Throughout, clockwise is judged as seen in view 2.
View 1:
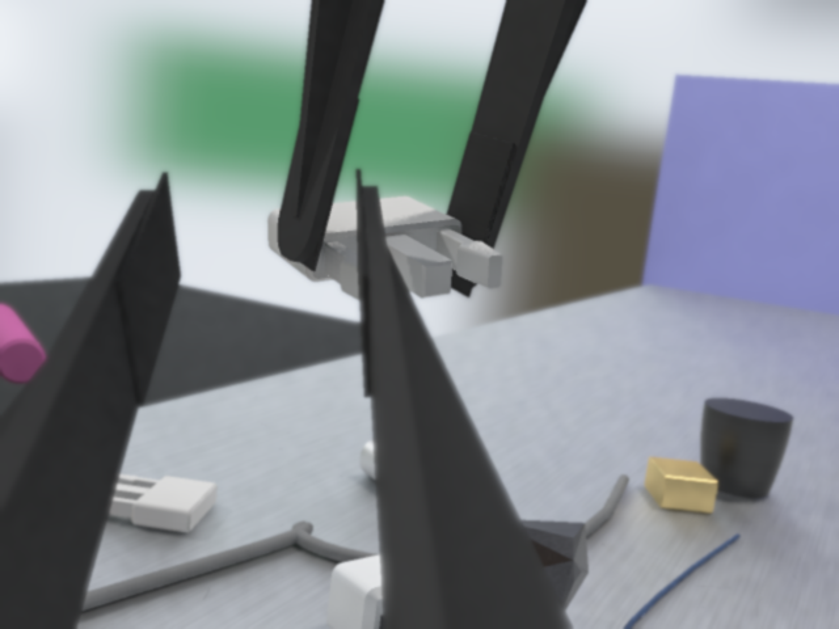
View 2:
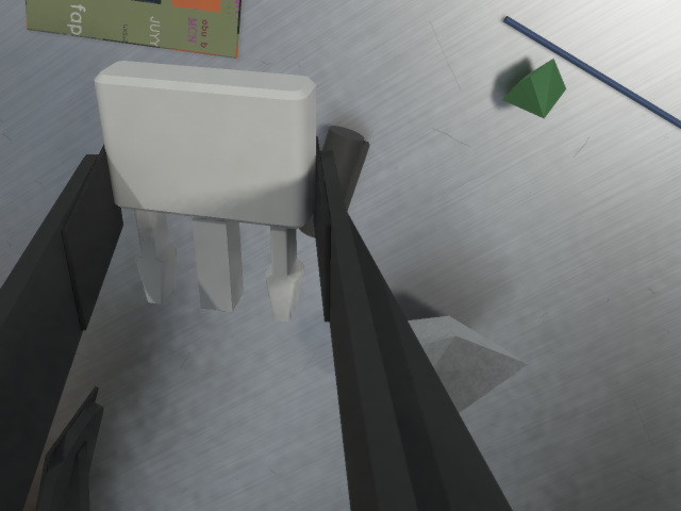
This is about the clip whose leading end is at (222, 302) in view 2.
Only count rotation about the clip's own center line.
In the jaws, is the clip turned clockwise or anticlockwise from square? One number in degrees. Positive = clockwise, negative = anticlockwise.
17

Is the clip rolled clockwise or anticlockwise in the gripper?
Clockwise

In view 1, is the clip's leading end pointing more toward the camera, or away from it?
Toward
